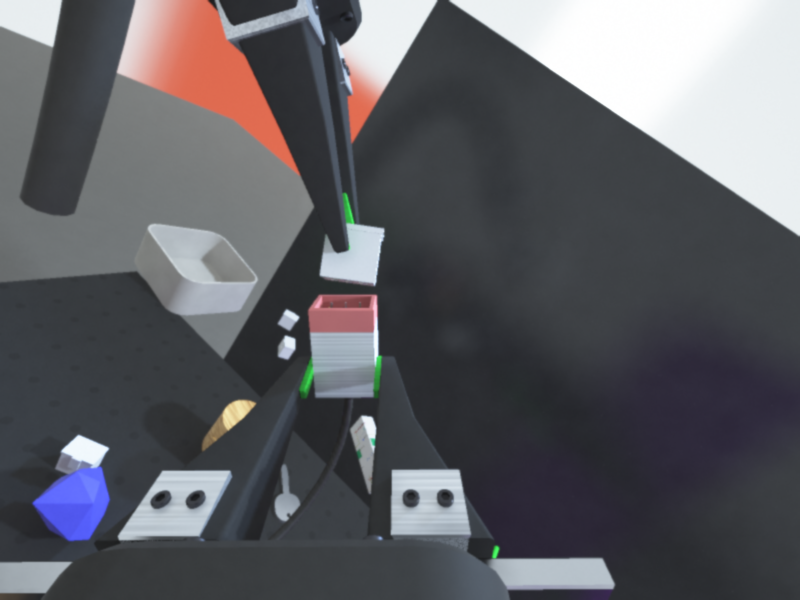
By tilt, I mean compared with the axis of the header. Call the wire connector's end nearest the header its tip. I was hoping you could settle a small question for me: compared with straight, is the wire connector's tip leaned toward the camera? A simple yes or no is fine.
Yes
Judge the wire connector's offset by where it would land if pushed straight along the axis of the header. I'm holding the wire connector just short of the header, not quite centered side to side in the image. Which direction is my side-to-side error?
Rightward.
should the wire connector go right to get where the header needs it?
no
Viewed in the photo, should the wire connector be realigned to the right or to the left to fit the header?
Left
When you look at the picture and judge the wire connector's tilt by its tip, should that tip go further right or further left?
The tip should go further right.
